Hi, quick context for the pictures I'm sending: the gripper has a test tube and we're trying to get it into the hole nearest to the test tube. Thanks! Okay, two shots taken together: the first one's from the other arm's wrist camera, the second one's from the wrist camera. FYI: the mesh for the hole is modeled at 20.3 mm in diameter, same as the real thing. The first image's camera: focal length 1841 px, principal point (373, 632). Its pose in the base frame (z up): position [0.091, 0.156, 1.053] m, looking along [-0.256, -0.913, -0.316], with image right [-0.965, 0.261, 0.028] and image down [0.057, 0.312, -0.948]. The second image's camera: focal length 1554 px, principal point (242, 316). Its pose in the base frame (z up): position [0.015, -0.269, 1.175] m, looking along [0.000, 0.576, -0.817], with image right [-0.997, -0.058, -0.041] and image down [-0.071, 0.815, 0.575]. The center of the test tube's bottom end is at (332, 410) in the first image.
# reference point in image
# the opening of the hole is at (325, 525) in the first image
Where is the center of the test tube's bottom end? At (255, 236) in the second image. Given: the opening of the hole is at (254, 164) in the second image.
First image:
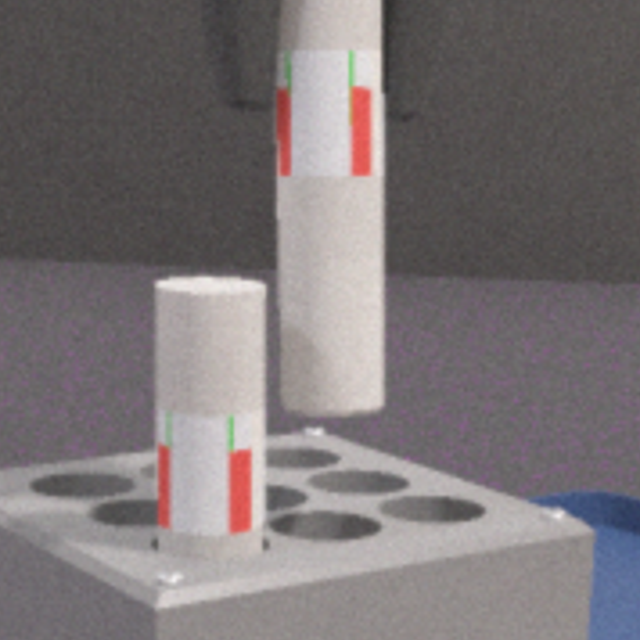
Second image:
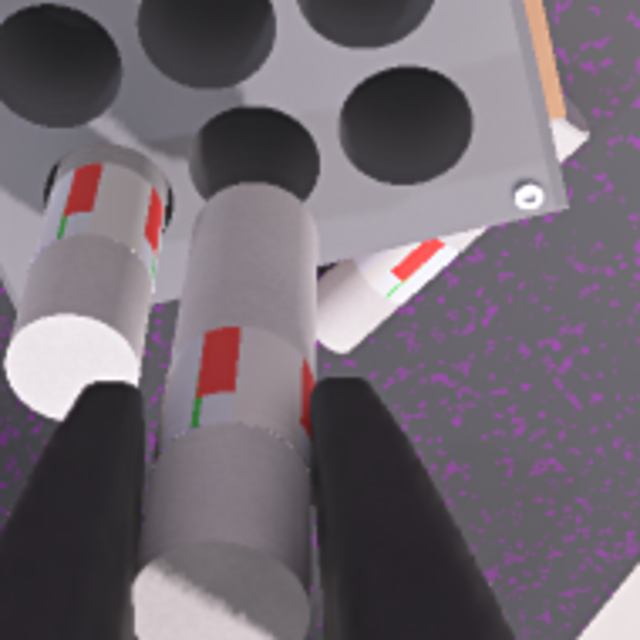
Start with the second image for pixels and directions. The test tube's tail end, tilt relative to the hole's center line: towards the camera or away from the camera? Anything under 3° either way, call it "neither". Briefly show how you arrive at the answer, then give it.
If it were straight, the test tube would be seen about 32° from end-on
It's seen about 28° from end-on
Its tail end leans 32 - 28 = 4° towards the camera, so its tip points away from the camera
Answer: towards
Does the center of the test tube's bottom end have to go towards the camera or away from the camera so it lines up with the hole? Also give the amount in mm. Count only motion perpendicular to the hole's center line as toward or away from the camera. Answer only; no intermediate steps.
away, 0.1 mm
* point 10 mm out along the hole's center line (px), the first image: (326, 470)
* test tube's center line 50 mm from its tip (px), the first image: (328, 112)
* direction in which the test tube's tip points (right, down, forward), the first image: [0.01, 0.97, 0.25]
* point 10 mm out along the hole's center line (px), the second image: (251, 198)
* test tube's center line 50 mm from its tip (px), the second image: (235, 439)
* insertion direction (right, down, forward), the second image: [0.04, -0.57, 0.82]
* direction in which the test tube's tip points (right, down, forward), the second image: [0.05, -0.51, 0.86]
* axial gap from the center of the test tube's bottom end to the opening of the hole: 20.7 mm
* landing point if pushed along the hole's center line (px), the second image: (259, 164)
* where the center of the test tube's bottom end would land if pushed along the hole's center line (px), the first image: (330, 525)
